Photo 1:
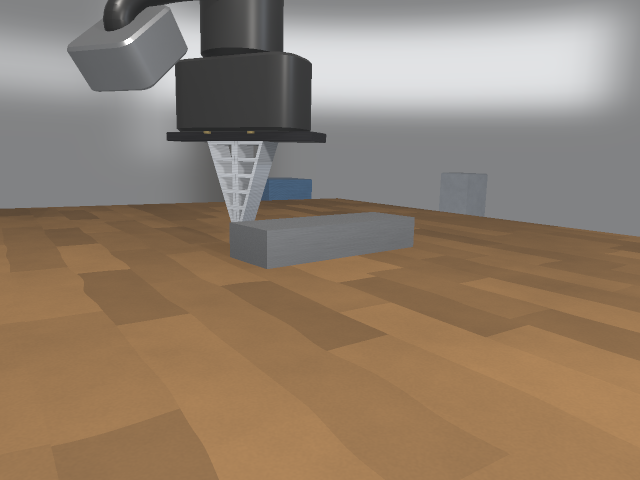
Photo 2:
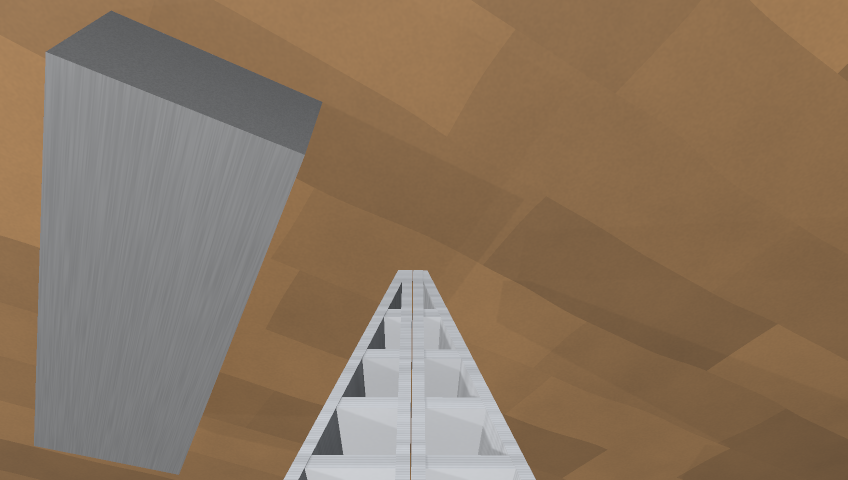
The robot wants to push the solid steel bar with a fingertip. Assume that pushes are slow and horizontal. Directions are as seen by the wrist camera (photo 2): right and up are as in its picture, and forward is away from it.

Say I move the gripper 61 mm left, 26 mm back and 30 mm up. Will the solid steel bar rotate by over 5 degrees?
Yes.

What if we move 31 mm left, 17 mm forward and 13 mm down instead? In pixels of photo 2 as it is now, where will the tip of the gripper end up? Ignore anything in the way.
(300, 334)
